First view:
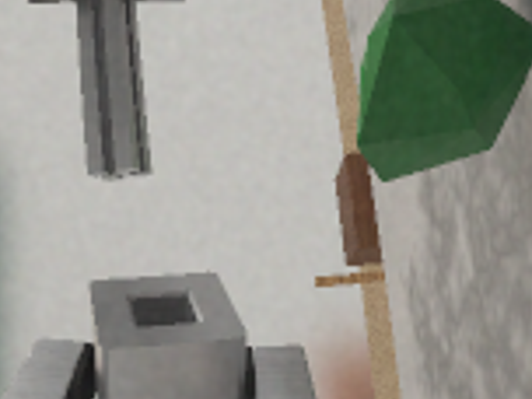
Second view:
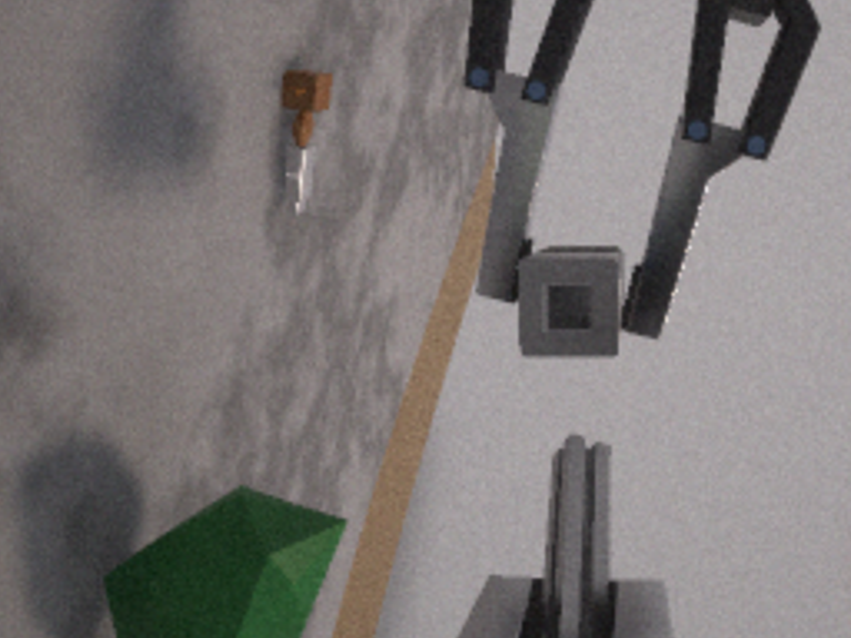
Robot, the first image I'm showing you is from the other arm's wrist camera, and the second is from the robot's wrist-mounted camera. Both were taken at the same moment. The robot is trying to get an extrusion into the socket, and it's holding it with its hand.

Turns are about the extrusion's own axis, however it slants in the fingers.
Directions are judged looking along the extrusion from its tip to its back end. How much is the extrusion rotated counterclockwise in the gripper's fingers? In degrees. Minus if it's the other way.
29
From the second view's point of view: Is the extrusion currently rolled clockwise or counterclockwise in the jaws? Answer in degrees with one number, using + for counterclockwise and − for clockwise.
-29
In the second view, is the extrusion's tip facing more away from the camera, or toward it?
away
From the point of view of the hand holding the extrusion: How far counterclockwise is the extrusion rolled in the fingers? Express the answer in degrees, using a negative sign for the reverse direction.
-29
